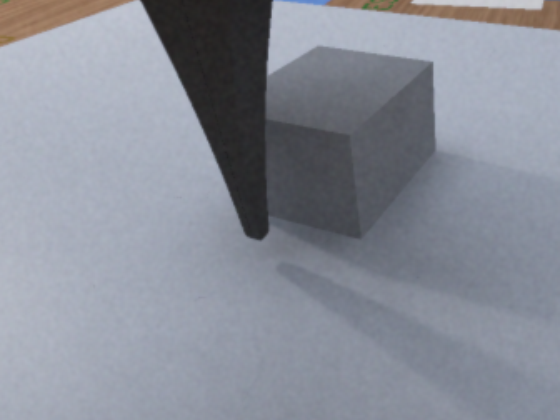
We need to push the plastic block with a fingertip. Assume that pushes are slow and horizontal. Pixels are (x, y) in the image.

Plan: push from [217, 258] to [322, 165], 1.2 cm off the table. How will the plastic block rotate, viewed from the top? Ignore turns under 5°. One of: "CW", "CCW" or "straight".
straight
